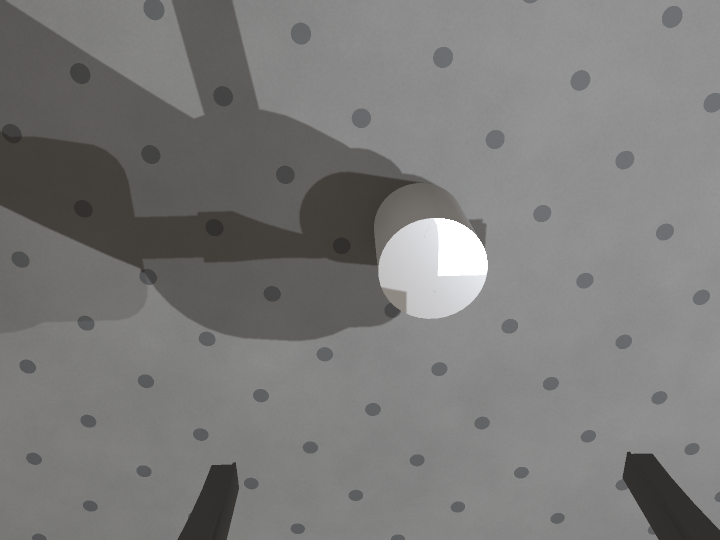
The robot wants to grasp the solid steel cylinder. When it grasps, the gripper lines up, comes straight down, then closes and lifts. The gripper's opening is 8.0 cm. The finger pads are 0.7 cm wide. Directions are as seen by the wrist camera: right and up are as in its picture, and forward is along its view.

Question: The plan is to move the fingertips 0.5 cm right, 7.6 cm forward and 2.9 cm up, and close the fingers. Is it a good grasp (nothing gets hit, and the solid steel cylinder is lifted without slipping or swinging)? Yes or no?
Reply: No

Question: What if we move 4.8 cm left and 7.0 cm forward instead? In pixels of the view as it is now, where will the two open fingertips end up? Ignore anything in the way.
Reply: [131, 401] and [379, 394]

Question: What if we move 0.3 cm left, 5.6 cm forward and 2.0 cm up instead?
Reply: [267, 345] and [533, 338]

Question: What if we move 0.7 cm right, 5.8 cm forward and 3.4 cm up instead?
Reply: [301, 298] and [563, 291]

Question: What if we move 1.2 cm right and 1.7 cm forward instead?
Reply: [303, 450] and [644, 441]

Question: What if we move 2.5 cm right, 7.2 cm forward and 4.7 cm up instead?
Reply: [358, 256] and [603, 249]

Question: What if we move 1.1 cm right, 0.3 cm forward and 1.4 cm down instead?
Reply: [292, 536] and [669, 526]

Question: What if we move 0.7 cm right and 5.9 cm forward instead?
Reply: [300, 408] and [561, 401]
